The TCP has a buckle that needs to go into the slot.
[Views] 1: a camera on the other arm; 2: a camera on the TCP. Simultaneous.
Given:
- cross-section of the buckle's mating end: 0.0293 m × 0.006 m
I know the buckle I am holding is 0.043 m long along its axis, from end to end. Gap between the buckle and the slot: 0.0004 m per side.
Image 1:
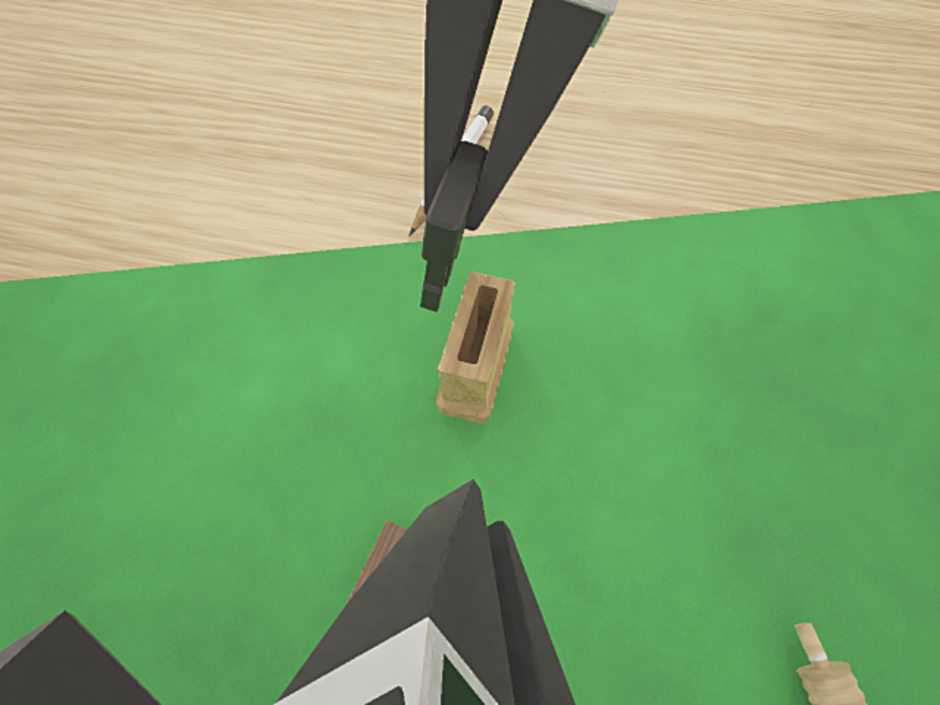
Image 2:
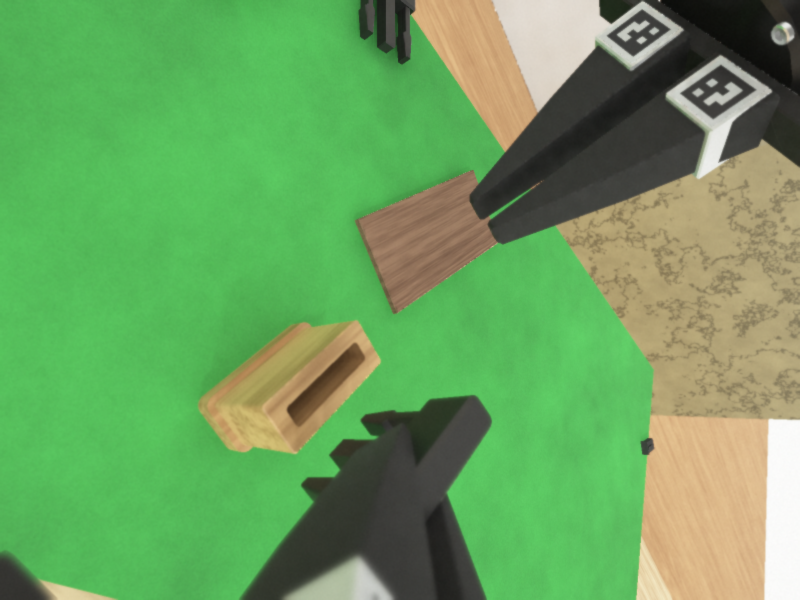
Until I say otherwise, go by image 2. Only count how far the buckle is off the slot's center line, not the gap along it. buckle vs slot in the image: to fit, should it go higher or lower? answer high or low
high

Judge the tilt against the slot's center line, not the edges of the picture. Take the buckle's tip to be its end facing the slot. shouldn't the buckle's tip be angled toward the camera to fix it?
yes

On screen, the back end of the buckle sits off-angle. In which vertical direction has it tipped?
Up

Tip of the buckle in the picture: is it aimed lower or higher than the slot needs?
lower

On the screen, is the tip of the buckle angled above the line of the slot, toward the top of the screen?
No
